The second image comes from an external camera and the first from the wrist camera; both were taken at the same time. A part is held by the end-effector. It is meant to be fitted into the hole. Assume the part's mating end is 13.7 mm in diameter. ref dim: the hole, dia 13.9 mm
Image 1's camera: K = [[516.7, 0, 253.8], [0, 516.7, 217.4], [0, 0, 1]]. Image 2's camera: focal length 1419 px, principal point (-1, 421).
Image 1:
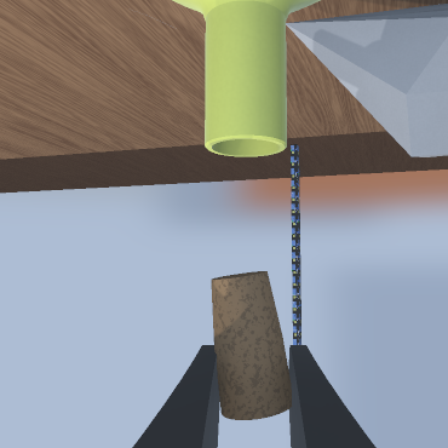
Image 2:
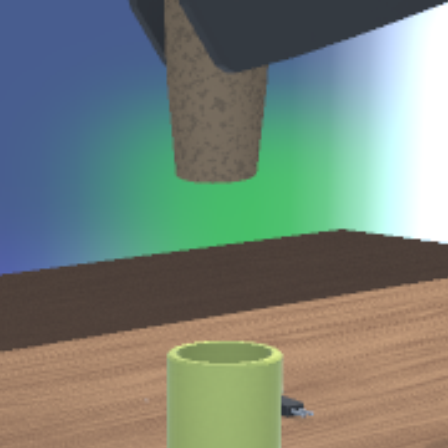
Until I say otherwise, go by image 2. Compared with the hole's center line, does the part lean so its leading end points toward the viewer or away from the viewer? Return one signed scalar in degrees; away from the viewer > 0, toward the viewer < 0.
9
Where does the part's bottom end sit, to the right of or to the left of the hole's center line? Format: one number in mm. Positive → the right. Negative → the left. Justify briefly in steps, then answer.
Leading end at (216, 173), hole at (224, 352)
Gap along the axis ≈ 25.8 mm
Pushed straight in, it lands at (214, 351)
Its miss has a component of 9.3 px to the left
Scale that way ≈ 6.93 px/mm
Offset = 9.3 / 6.93 = 1.3 mm
So: -1.3
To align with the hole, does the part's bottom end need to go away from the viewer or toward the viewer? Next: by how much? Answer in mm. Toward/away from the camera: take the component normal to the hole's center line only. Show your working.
Image 2: leading end at (216, 173), hole at (224, 352)
Image 1: leading end at (239, 275), hole at (246, 148)
Let g be the gap along the axis, d the offset away from image 2's camera, and s the offset to the right in image 2
s ≈ -1.3 mm
In image 2 it looks 25.3 mm out along the axis: 0.98 g + 0.22 d = 25.3
In image 1 it looks -1.4 mm across the axis (right is positive): -0.91 d + 0.41 s = -1.4
Solving: g = 25.6 mm, d = 1.0 mm
So: 1.0 mm toward
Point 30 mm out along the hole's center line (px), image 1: (246, 296)
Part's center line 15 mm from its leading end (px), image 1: (249, 350)
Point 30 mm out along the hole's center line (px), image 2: (226, 143)
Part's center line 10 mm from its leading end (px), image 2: (216, 102)
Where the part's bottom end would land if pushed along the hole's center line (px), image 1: (239, 149)
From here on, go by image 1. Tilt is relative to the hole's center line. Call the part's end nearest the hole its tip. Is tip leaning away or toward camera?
toward
